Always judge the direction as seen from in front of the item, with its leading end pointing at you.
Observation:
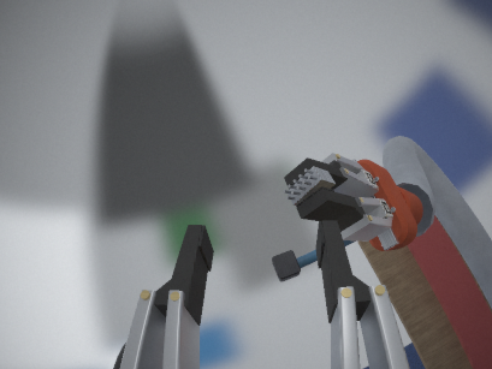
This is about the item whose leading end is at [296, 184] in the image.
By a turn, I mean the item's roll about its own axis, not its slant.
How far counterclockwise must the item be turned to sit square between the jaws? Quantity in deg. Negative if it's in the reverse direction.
-6
